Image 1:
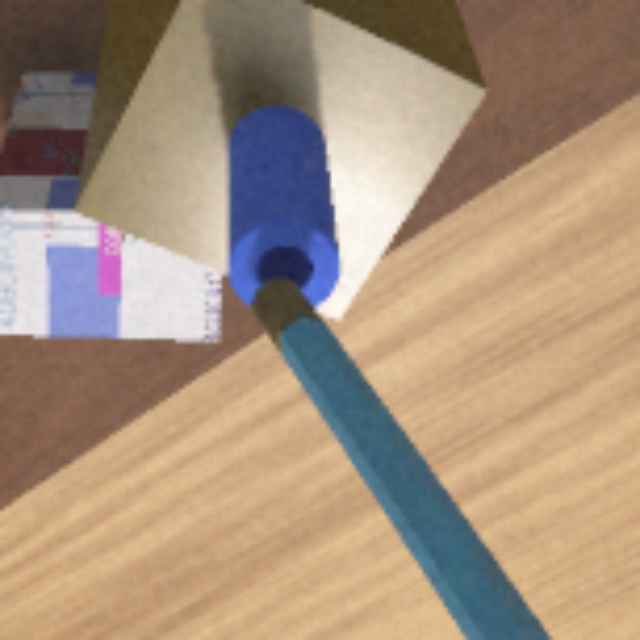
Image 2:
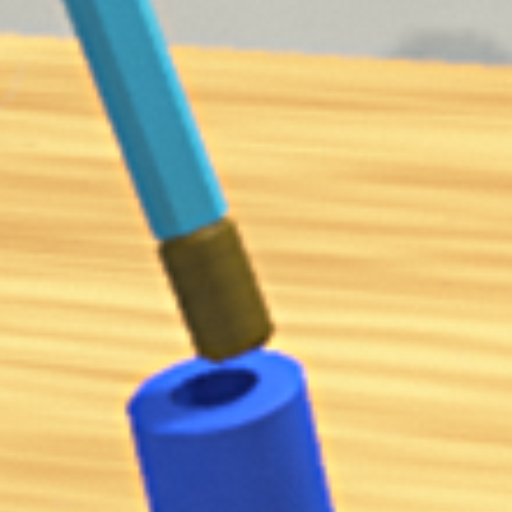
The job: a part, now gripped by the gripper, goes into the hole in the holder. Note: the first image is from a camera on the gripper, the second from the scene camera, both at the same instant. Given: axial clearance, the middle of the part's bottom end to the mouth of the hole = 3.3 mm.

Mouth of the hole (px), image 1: [284, 270]
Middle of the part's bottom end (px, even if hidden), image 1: [274, 297]
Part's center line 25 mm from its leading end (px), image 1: [335, 384]
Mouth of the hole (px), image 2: [214, 387]
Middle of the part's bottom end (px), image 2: [240, 353]
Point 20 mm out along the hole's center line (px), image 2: [171, 193]
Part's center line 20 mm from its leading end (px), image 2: [163, 151]
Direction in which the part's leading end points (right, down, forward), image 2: [0.32, 0.94, 0.12]
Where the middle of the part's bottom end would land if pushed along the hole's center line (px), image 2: [247, 384]
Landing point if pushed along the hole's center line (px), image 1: [273, 285]

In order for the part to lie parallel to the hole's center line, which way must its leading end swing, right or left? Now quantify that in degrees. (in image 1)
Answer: Right, 17°

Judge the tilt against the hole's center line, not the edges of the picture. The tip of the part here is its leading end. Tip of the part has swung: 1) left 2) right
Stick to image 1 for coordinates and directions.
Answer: 1

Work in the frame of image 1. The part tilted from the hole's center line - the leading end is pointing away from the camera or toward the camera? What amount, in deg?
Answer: Away, 3°

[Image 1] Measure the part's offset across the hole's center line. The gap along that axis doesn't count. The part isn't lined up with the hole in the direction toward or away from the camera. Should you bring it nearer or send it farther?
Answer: Nearer

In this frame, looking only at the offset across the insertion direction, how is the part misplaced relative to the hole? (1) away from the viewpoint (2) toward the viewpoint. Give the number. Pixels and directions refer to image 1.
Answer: 1
